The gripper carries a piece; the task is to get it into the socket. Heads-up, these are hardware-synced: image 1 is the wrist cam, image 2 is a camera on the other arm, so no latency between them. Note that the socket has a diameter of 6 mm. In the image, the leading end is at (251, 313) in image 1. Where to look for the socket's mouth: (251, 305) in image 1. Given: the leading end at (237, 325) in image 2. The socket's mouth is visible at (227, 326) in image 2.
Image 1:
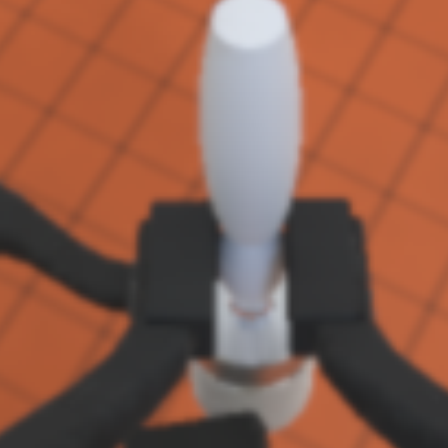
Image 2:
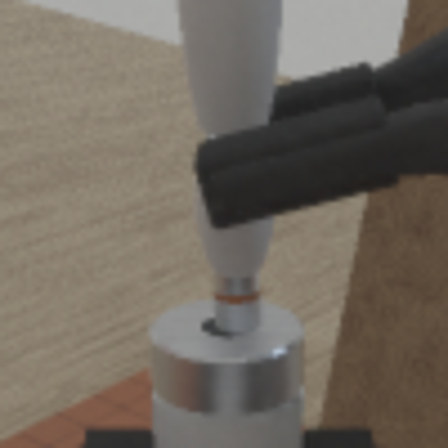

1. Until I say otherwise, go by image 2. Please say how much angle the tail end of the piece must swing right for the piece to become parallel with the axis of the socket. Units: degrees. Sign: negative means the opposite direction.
+1
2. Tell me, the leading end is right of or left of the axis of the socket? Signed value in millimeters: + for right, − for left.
+1
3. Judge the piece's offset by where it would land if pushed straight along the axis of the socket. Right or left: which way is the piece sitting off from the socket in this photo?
right
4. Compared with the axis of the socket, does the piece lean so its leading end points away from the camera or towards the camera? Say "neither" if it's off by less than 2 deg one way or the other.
neither
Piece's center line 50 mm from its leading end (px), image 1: (249, 76)
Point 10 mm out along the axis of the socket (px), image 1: (251, 268)
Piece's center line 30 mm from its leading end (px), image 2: (231, 61)
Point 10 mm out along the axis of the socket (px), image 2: (226, 243)
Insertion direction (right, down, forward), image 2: [0.01, 0.91, 0.42]
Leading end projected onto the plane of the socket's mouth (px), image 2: (237, 326)
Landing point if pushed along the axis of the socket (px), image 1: (251, 313)
